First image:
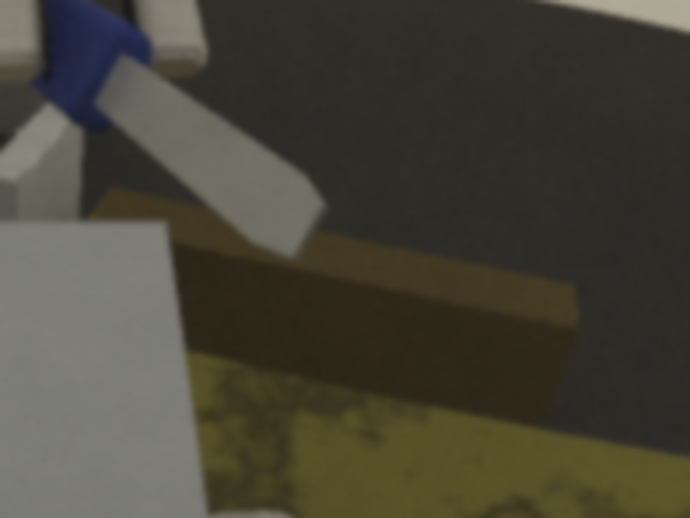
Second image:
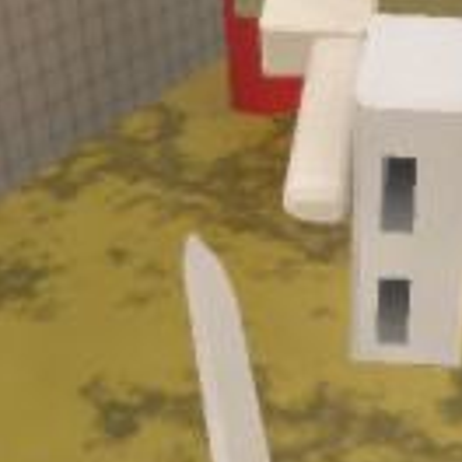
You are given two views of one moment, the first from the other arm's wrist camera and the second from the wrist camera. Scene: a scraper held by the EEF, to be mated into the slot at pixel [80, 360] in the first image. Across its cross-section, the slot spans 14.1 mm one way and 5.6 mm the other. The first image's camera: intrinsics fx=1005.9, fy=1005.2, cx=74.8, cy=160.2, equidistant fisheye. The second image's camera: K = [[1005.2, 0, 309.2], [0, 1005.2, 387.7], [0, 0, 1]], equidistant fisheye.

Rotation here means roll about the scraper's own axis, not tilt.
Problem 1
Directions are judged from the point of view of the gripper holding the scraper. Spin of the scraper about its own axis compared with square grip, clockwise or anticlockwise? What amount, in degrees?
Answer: anticlockwise, 31 degrees
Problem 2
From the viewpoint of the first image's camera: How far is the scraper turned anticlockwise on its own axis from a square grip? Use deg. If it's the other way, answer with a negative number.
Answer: -31
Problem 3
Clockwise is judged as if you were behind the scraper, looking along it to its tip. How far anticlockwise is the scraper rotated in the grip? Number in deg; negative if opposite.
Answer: 31
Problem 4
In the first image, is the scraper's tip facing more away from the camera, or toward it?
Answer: toward
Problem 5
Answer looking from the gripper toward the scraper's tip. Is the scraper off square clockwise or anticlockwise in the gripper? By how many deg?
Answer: anticlockwise, 31 degrees
